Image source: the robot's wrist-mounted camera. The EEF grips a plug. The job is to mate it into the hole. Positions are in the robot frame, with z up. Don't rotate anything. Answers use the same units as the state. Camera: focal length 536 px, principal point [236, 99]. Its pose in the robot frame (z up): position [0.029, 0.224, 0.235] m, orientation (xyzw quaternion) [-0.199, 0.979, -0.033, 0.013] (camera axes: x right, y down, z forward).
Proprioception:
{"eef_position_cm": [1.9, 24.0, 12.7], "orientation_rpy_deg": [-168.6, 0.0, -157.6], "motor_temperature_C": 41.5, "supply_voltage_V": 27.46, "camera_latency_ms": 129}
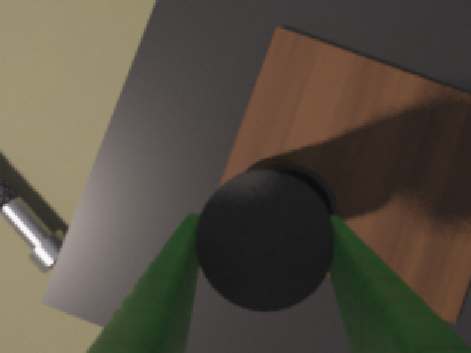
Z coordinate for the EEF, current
12.7
